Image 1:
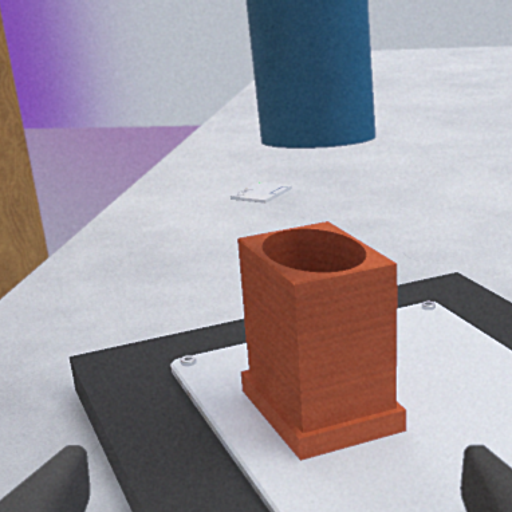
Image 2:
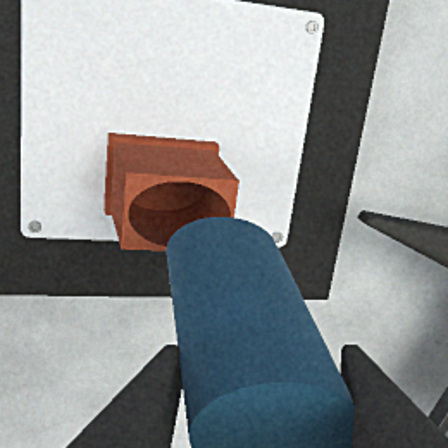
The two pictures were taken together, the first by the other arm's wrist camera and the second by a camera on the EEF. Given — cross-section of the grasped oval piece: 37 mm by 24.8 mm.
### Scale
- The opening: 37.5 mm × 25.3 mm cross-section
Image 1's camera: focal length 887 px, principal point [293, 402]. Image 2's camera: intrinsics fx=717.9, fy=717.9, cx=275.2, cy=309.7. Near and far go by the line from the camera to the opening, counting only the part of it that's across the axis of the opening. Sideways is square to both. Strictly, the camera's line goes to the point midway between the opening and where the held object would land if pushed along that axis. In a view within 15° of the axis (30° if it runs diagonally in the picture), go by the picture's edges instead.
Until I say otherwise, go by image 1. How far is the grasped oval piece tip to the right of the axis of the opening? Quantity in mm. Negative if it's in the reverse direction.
2.2
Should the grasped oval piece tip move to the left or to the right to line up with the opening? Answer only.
left
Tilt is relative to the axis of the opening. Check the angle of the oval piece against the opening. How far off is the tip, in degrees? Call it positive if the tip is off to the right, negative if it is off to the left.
+3°
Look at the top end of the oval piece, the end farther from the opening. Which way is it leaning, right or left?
Left
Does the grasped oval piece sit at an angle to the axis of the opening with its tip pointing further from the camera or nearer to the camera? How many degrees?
nearer, 6°
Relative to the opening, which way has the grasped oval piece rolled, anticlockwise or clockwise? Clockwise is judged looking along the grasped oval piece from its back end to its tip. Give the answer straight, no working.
anticlockwise
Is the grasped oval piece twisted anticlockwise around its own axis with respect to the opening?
yes
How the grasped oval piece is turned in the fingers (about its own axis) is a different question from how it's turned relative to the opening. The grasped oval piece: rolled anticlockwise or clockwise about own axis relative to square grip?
clockwise
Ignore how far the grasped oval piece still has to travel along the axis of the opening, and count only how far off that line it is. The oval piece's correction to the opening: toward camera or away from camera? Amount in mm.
Away from camera, 8.8 mm.
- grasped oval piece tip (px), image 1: [317, 139]
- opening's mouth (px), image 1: [313, 249]
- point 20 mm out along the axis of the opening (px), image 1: [309, 173]
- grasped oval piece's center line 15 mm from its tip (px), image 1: [311, 73]
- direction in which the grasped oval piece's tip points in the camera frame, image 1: [0.10, 0.92, 0.39]
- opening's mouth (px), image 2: [180, 215]
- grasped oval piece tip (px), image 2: [222, 252]
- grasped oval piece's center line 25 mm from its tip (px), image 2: [232, 283]
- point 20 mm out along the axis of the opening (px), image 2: [190, 235]
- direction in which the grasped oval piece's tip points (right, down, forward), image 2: [-0.18, -0.45, 0.88]
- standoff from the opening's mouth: 30.5 mm
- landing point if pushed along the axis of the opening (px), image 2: [204, 220]
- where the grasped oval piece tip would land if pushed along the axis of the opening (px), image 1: [321, 260]
